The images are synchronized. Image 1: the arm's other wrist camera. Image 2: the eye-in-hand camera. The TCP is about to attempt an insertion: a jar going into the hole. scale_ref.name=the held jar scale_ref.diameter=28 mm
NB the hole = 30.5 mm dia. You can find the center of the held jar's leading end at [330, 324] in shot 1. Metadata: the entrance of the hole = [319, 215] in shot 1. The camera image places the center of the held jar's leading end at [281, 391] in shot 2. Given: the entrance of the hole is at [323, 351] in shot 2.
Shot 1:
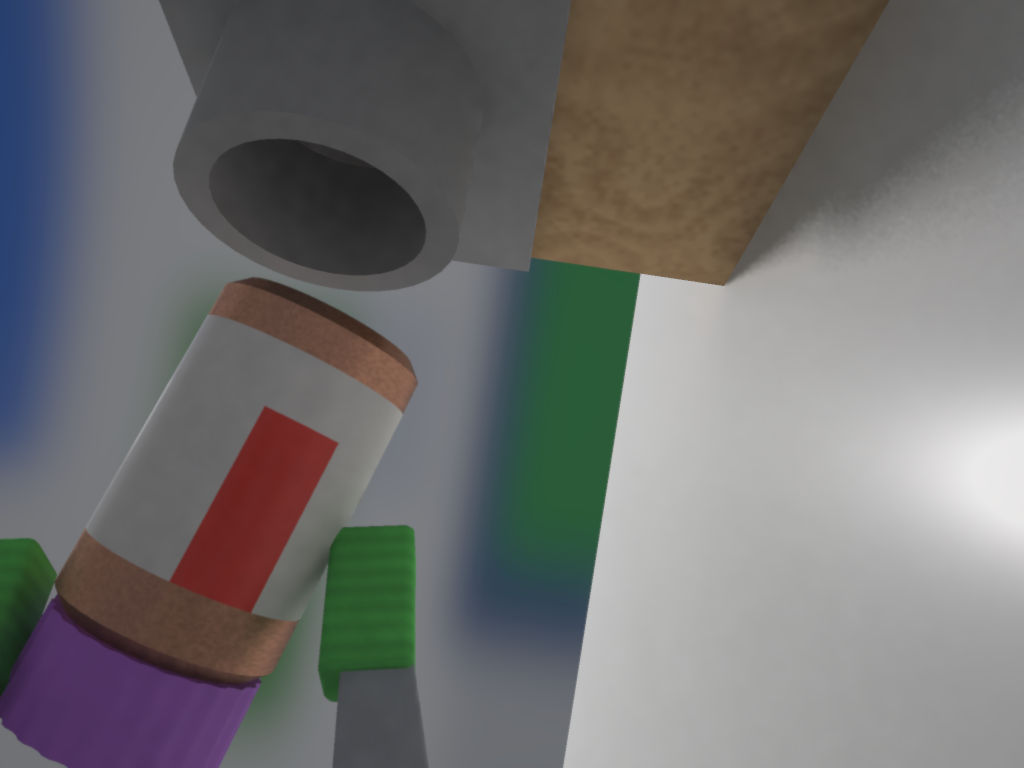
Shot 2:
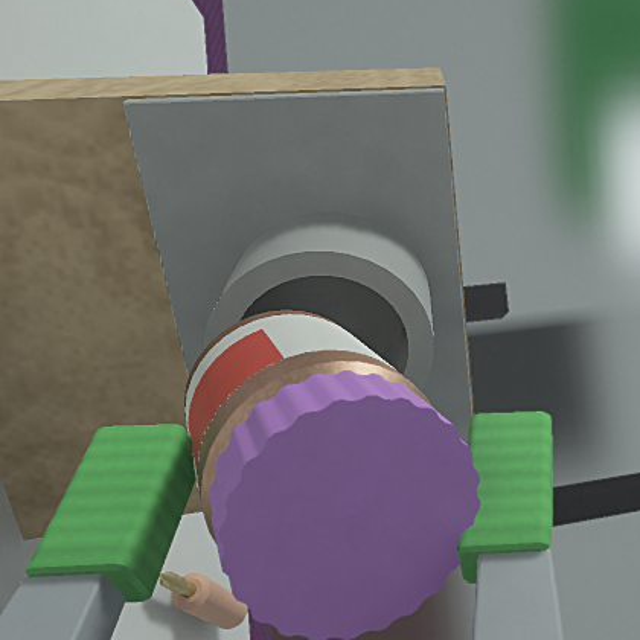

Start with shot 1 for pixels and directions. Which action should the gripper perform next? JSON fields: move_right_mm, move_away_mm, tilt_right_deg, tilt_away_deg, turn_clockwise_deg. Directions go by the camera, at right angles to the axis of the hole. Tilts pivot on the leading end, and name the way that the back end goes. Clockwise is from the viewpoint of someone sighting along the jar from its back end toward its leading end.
{"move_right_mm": -5.2, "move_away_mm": 0.1, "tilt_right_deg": 13, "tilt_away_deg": -17, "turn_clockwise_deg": 0}
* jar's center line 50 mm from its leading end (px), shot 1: [138, 682]
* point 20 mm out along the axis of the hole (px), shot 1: [284, 338]
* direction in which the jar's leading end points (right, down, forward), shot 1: [0.42, -0.88, 0.21]
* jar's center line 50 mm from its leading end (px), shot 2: [347, 497]
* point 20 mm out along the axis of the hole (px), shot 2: [313, 405]
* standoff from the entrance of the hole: 16.3 mm
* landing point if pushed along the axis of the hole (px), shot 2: [293, 348]
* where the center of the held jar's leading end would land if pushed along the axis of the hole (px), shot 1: [356, 226]
